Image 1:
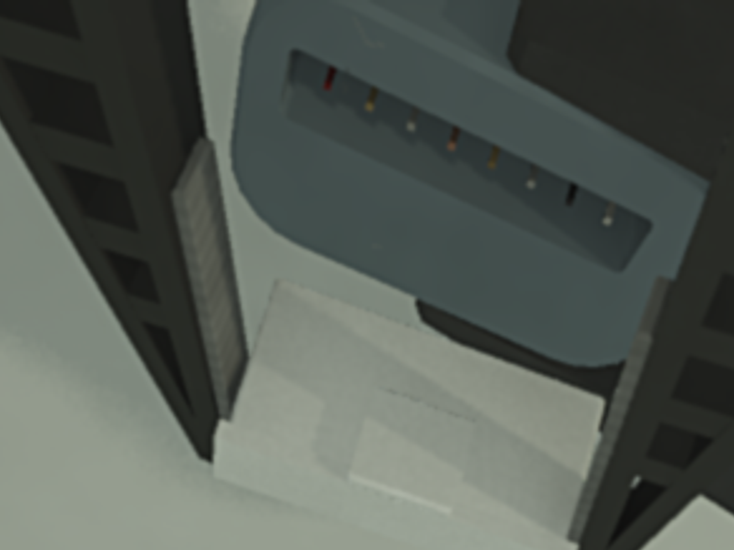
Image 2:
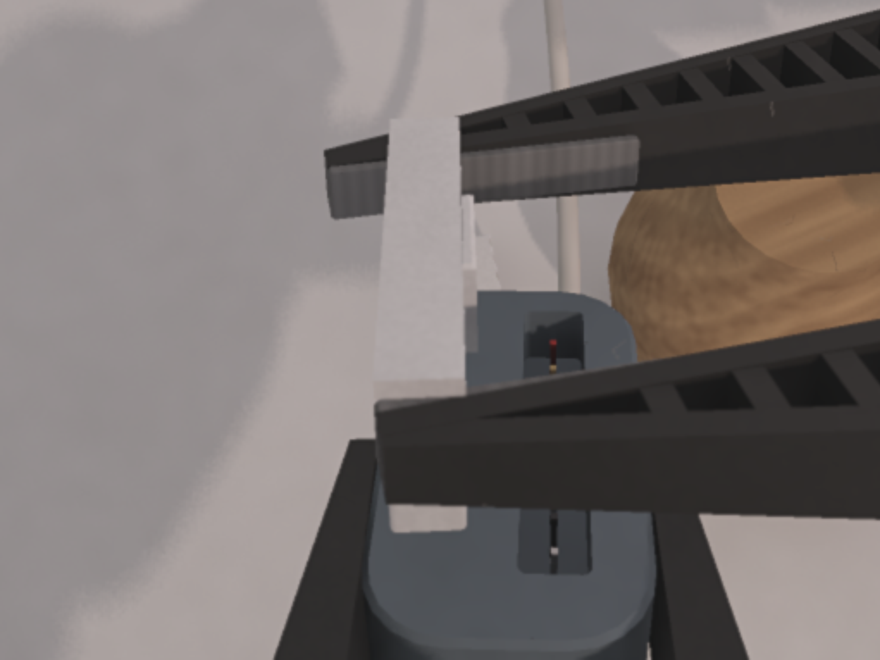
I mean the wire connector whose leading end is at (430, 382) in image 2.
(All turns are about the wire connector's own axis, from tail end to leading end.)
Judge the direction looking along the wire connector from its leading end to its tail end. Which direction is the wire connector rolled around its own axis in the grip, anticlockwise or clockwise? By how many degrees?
11° anticlockwise
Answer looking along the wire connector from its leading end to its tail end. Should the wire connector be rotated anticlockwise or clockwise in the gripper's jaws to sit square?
clockwise
